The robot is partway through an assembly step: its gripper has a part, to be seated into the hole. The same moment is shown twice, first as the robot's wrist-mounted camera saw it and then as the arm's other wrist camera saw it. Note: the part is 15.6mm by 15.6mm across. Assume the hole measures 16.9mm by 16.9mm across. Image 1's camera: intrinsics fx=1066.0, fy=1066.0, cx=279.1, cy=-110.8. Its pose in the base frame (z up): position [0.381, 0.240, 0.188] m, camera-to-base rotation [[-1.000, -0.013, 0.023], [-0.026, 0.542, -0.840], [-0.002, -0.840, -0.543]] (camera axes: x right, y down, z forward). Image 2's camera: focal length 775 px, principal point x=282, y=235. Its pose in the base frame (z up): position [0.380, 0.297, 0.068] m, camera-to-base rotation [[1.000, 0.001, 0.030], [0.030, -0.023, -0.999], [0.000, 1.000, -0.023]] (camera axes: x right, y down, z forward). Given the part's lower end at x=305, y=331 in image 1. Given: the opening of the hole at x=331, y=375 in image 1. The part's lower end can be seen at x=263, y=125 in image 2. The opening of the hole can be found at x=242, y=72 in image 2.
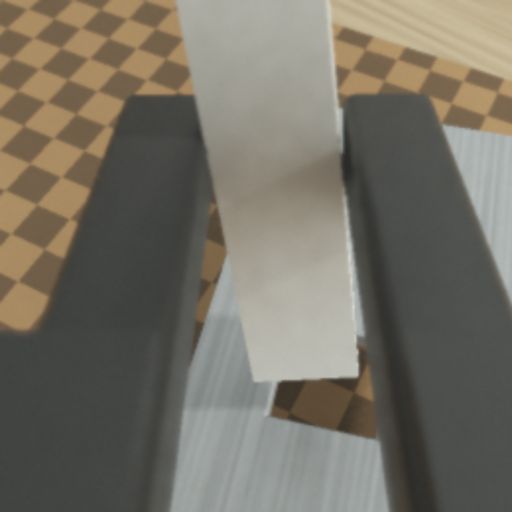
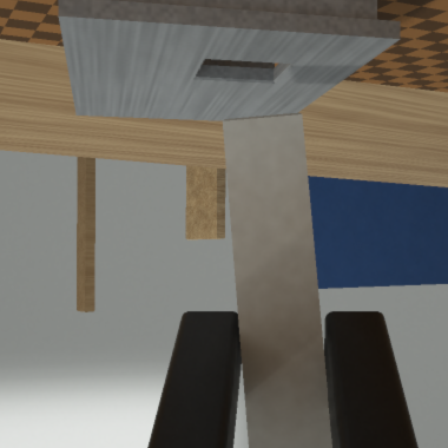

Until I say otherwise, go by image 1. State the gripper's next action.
Tilt the part's back end 5° right and 5° away from the camera, pivoting on its tip. Roll it 13° clockwise, as seen from its back end. Shift the part 4.3 mm right. Then slide it straight in.
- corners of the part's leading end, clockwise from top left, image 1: x=258, y=291, x=349, y=286, x=355, y=375, x=257, y=380
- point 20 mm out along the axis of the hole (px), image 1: x=334, y=296
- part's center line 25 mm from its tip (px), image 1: x=291, y=236
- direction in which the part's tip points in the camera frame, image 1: [0.09, 0.79, 0.61]
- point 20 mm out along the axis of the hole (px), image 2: x=242, y=169
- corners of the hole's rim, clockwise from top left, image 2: x=206, y=59, x=292, y=64, x=273, y=82, x=195, y=79
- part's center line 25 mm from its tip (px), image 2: x=273, y=246
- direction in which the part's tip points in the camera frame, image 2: [-0.09, -0.99, 0.11]
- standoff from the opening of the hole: 10.9 mm
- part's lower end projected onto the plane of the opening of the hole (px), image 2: x=263, y=72
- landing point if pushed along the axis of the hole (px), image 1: x=304, y=373
